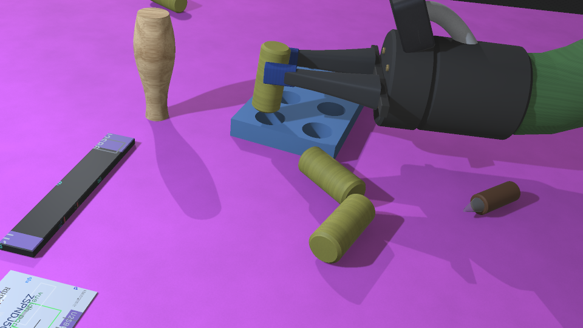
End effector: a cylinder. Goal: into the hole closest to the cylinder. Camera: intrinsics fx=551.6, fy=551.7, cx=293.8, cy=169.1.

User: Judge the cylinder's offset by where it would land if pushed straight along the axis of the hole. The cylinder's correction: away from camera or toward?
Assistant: Away from the camera.
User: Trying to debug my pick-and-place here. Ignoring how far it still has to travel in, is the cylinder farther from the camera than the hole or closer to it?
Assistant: Closer
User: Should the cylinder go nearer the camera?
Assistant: No
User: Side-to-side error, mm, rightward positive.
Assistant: -5 mm
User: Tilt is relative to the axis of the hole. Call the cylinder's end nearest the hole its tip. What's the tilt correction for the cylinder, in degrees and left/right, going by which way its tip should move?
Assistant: 4° right
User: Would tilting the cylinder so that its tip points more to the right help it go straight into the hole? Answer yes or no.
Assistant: yes
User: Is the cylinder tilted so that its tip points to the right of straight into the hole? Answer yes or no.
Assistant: no
